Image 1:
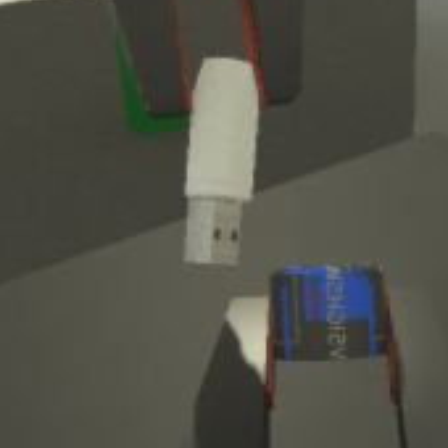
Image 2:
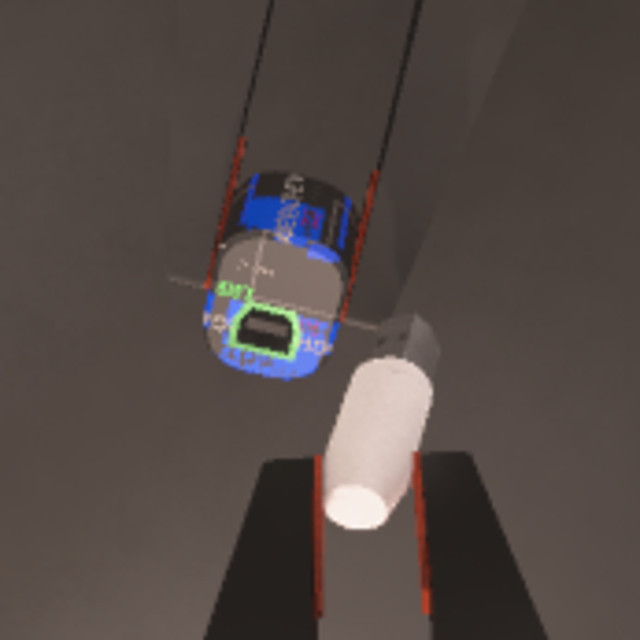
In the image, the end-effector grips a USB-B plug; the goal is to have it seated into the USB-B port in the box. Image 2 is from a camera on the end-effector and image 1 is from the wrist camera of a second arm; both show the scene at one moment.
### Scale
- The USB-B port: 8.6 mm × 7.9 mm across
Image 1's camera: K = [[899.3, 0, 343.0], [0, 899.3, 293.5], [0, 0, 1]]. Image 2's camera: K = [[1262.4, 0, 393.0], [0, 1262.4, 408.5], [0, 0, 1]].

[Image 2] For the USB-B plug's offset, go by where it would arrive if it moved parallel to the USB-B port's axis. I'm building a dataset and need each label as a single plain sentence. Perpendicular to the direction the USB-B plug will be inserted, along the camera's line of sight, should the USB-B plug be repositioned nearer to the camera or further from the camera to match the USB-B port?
It should be repositioned further from the camera.

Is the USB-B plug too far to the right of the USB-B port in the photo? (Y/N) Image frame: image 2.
Y

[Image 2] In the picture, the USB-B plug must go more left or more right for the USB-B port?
More left

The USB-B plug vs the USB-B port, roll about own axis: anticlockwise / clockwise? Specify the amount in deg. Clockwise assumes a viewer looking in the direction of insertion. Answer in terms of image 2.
Anticlockwise, 37°

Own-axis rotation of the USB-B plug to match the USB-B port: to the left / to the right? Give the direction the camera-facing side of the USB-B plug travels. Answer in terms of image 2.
Right
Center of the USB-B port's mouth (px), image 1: (328, 265)
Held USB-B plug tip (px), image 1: (213, 265)
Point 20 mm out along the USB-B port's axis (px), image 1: (323, 160)
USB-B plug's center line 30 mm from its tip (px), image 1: (225, 100)
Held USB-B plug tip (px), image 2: (408, 334)
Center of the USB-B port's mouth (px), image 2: (266, 330)
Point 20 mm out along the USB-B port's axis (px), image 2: (245, 420)
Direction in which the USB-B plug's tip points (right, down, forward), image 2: [0.20, -0.66, 0.72]
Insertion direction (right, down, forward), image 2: [0.08, -0.70, 0.71]
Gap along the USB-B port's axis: 1.1 mm
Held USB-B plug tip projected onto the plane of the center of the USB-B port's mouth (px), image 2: (409, 329)
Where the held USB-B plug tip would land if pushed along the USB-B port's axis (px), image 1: (213, 271)
